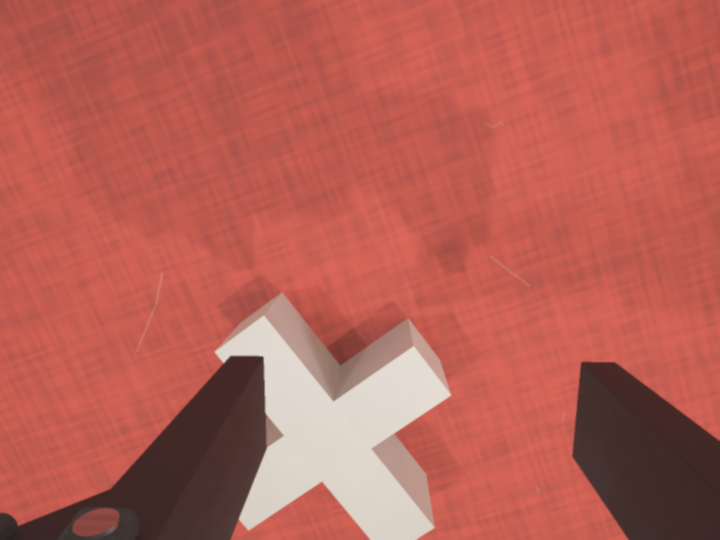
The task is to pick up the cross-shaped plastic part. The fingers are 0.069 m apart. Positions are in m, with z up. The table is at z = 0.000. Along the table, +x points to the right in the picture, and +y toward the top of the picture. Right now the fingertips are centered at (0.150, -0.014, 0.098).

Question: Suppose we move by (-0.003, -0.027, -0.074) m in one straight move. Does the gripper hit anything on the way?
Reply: Yes

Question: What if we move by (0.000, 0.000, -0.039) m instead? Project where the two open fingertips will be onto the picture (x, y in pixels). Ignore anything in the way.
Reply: (293, 346) and (526, 350)

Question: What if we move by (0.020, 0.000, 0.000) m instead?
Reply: (356, 405) and (670, 412)

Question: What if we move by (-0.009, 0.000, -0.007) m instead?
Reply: (234, 390) and (526, 396)

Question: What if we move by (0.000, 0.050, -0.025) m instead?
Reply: (279, 177) and (554, 178)
